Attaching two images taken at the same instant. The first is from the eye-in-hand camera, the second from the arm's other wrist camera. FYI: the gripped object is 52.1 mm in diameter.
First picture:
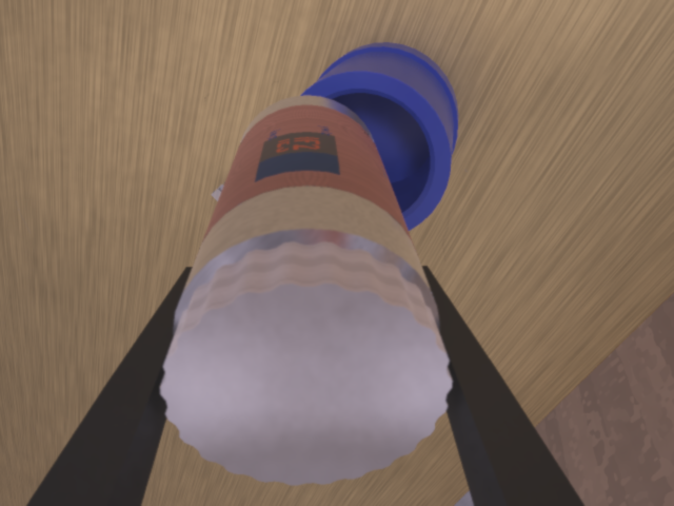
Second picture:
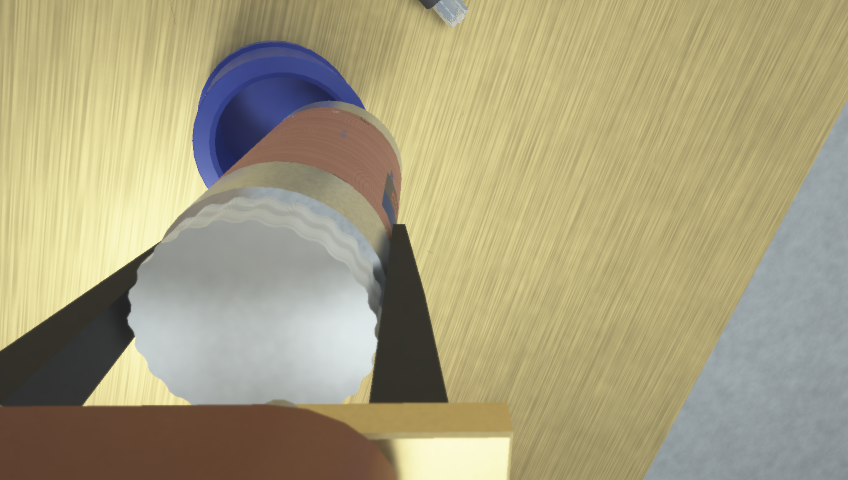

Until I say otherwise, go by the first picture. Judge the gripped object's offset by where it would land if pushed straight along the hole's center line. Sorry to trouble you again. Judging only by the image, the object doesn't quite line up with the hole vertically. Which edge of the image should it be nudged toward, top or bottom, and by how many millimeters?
Bottom, 5.1 mm
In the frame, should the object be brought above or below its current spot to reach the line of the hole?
Below
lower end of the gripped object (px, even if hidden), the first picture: [308, 165]
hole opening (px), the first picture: [360, 164]
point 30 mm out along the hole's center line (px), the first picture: [344, 194]
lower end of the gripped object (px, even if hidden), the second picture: [335, 167]
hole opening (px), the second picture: [287, 148]
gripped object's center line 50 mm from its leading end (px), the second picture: [312, 216]
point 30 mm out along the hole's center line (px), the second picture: [292, 168]
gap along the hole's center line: 18.6 mm
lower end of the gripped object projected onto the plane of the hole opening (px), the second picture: [329, 155]
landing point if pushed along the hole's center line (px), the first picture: [321, 149]
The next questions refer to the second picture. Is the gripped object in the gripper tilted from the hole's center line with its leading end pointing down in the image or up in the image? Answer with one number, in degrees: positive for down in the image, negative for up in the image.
-1
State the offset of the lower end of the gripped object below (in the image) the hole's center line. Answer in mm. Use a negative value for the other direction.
4.4
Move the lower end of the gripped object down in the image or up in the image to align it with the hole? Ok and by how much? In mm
up, 4.4 mm
